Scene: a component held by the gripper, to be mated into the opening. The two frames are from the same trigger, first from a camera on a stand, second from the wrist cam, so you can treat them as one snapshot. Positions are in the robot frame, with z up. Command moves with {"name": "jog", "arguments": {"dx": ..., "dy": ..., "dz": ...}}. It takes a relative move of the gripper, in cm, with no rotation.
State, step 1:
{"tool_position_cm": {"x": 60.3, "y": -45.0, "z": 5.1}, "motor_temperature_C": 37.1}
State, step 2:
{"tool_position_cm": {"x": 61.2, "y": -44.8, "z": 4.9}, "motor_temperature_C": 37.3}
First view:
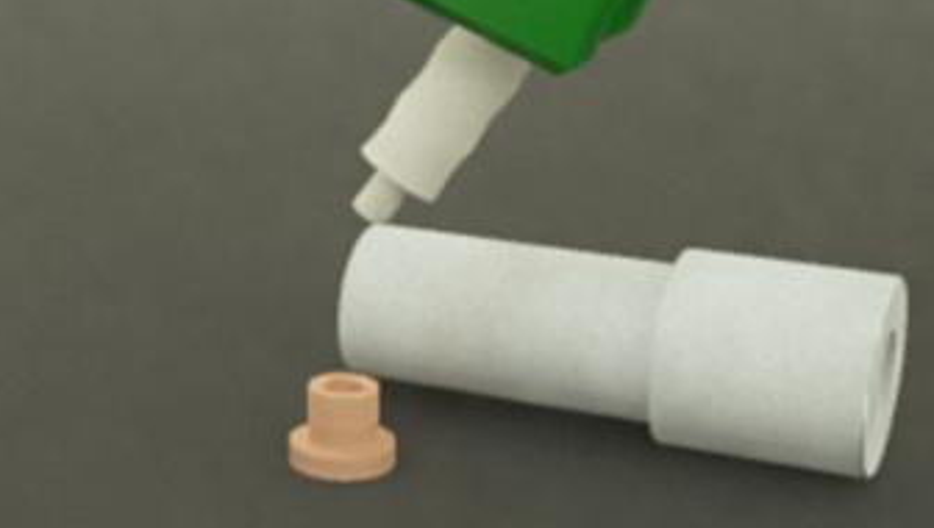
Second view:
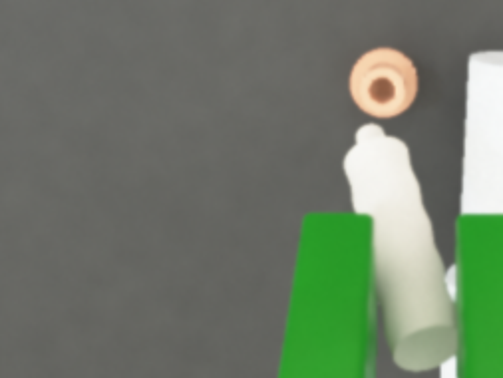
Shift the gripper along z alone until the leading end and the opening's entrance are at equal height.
{"name": "jog", "arguments": {"dx": 0.0, "dy": 0.0, "dz": -2.0}}
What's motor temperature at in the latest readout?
37.3 C
